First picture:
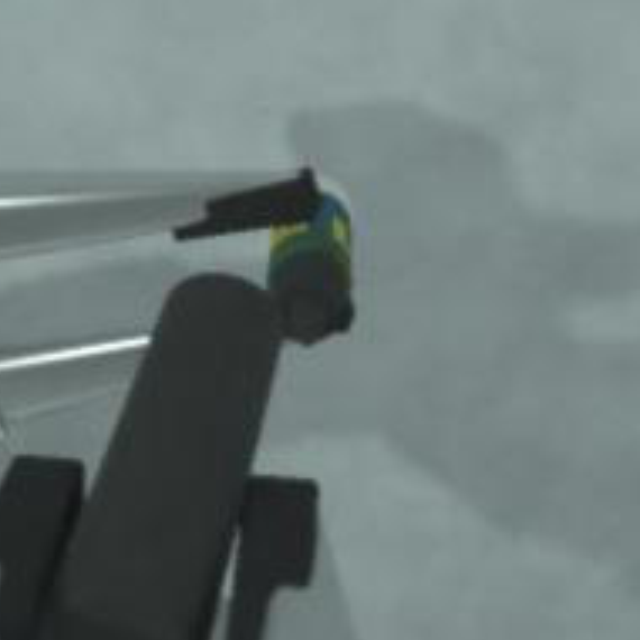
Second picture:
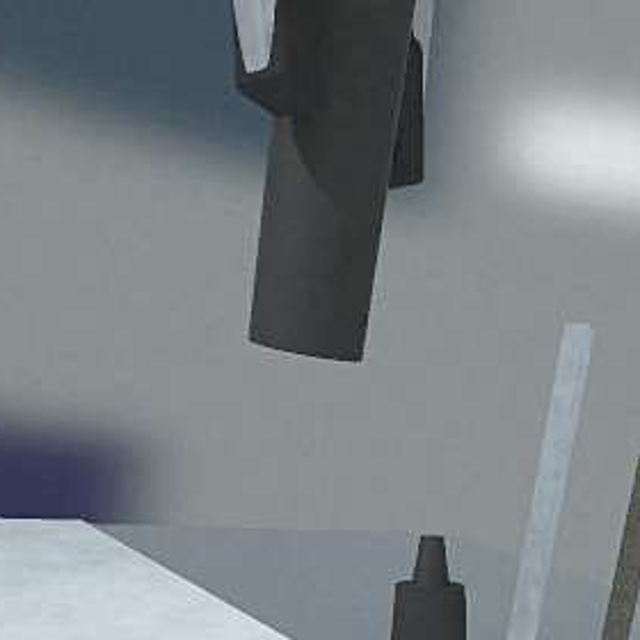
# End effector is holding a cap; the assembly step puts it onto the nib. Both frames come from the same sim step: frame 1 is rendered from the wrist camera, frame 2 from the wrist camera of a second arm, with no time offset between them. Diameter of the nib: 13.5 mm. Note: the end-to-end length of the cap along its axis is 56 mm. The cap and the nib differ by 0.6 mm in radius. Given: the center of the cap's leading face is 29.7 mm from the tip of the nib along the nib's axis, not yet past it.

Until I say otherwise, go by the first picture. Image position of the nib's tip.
(306, 336)
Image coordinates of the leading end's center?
(223, 321)
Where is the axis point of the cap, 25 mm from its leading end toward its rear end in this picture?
(184, 446)
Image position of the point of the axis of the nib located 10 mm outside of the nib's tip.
(305, 365)
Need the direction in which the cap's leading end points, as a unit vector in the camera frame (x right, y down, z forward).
[0.17, -0.57, 0.80]
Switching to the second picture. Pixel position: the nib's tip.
(432, 536)
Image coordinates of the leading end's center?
(306, 350)
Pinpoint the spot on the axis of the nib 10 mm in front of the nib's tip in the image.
(434, 477)
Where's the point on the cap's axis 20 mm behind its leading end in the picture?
(322, 219)
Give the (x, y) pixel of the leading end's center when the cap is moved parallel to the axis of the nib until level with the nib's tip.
(303, 533)
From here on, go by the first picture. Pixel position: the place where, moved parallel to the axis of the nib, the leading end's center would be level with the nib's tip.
(239, 238)
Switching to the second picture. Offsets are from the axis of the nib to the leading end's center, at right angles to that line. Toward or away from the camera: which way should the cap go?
Away from the camera
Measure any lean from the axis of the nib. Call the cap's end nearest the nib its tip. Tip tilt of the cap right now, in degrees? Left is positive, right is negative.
+7°
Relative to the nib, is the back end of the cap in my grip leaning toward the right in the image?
Yes
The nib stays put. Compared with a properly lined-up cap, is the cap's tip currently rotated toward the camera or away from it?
The tip is rotated 12° away from the camera.
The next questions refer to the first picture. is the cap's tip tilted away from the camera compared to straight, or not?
no
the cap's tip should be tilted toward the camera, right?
no
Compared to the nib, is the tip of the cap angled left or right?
Right.
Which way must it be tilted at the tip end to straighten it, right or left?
left
